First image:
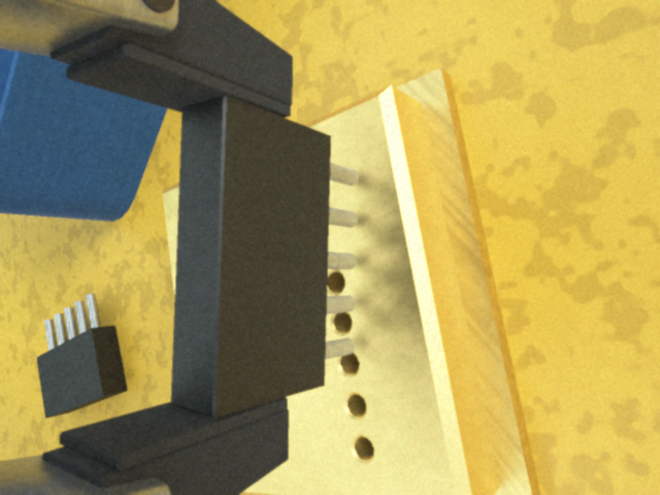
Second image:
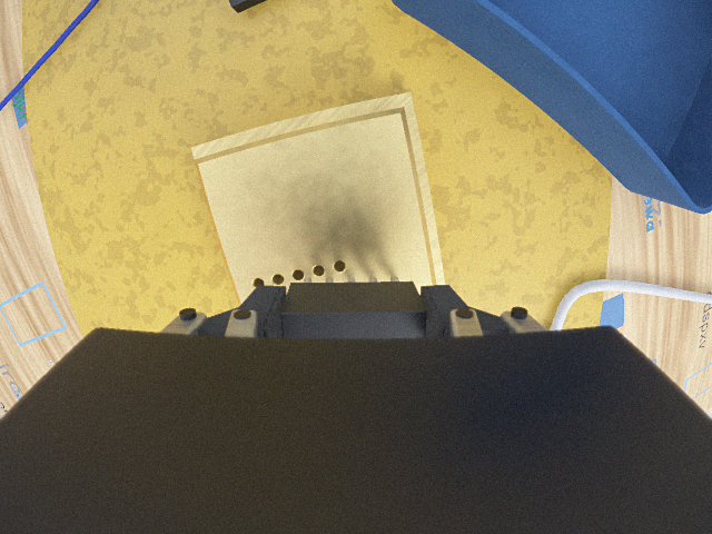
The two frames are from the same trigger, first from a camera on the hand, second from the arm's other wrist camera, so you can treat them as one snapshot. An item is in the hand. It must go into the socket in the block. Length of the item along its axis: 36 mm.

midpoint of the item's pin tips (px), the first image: [349, 261]
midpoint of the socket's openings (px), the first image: [348, 363]
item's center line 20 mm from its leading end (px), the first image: [279, 257]
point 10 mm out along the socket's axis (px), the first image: [317, 373]
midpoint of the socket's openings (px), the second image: [297, 275]
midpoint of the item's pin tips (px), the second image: [351, 280]
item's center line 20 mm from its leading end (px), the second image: [352, 303]
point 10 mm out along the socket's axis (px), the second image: [294, 286]
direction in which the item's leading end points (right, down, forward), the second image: [-0.05, -0.29, 0.96]
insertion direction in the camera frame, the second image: [-0.02, -0.31, 0.95]
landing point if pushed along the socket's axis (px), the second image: [351, 278]
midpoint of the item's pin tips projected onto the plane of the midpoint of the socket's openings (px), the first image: [355, 261]
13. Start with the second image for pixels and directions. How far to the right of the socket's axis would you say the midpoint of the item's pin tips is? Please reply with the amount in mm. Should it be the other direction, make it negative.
19.8
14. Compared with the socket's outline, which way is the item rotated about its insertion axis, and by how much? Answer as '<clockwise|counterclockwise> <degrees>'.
clockwise 12
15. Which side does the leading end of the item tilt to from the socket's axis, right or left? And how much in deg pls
1° left
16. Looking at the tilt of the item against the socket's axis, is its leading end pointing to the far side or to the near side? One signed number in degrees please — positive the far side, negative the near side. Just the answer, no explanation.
1
